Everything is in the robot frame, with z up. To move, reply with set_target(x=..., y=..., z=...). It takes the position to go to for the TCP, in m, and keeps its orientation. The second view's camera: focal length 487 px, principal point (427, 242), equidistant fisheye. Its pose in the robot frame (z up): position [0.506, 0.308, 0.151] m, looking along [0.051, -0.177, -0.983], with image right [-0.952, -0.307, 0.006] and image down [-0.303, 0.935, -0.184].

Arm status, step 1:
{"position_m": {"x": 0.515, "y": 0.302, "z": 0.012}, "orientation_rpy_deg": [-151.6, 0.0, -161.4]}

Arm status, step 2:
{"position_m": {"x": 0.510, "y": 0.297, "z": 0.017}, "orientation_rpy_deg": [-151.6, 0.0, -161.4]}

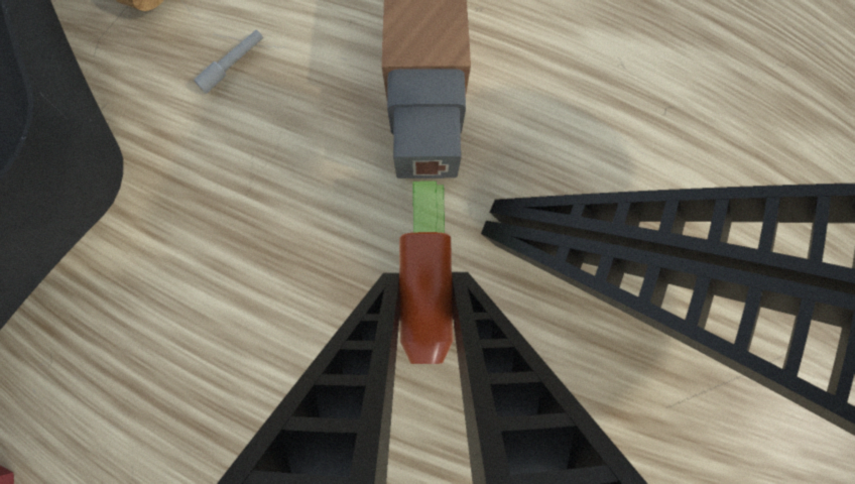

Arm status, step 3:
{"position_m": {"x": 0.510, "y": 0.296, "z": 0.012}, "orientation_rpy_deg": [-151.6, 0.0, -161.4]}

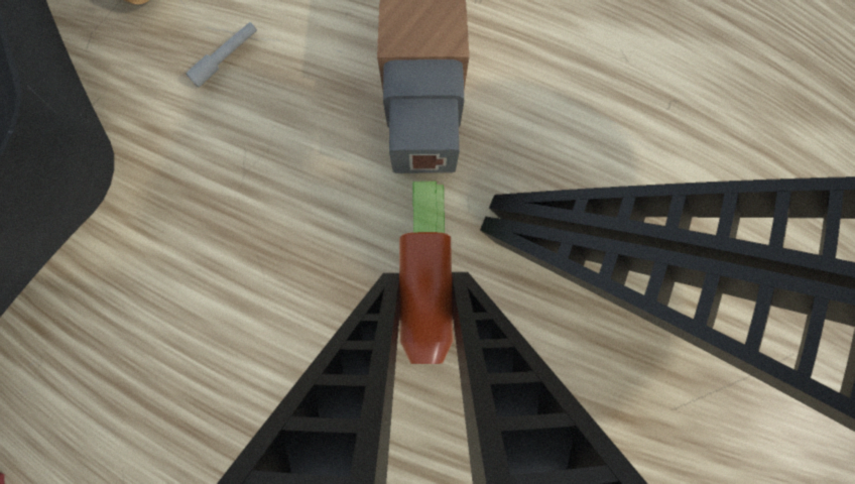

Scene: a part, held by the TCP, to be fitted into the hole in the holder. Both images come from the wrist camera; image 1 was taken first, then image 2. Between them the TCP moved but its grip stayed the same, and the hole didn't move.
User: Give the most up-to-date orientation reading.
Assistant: [-151.6, 0.0, -161.4]
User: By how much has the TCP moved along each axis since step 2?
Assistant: {"x": 0.000, "y": -0.001, "z": -0.005}
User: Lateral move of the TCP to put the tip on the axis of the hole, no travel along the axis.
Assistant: set_target(x=0.510, y=0.296, z=0.012)
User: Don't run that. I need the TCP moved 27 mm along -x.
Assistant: set_target(x=0.483, y=0.296, z=0.012)
